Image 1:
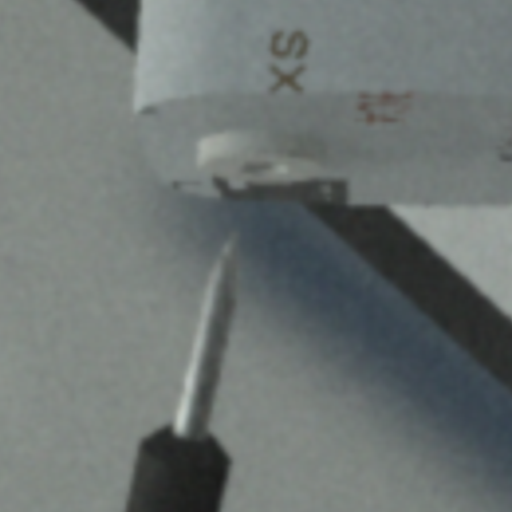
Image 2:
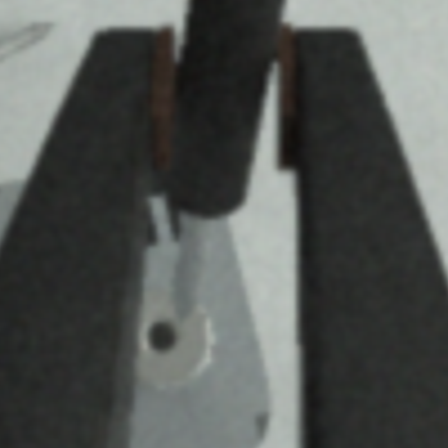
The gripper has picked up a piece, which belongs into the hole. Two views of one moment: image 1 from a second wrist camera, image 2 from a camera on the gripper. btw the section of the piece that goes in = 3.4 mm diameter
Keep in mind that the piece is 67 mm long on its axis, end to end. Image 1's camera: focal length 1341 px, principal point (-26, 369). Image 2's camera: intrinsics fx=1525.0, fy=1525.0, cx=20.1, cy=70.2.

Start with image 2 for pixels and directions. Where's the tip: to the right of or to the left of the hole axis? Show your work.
Tip at (180, 323), hole at (160, 335)
Gap along the axis ≈ 6.5 mm
Pushed straight in, it lands at (179, 339)
Its miss has a component of 19.3 px right
Scale that way ≈ 8.19 px/mm
Offset = 19.3 / 8.19 = 2.4 mm
So: Right
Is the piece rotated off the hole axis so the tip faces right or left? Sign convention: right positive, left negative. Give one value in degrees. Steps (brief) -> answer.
Tip at (180, 323)
30 mm back along its center line: (212, 141)
If it were straight, that would be at (185, 231)
The difference has a component of 23.8 px right
At about 9.72 px/mm, that's 23.8 / 9.72 = 2.4 mm
Its rear end leans asin(2.4 / 30) = 5° that way, so its tip points left
So: -5
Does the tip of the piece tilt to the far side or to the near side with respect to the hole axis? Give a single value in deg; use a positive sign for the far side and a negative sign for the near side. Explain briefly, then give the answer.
If it were straight, the piece would be seen about 18° from end-on
It's seen about 40° from end-on
Its rear end leans 40 - 18 = 22° to the far side, so its tip points to the near side
So: -22
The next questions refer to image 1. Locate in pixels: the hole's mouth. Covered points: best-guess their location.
(262, 169)
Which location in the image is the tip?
(234, 232)
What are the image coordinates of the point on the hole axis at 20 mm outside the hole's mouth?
(248, 373)
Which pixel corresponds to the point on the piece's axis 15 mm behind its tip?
(202, 377)
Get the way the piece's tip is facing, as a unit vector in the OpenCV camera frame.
[0.16, -0.94, -0.31]
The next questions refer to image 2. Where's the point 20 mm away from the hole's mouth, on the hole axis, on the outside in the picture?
(161, 281)
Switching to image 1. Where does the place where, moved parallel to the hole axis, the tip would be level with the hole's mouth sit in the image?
(239, 166)
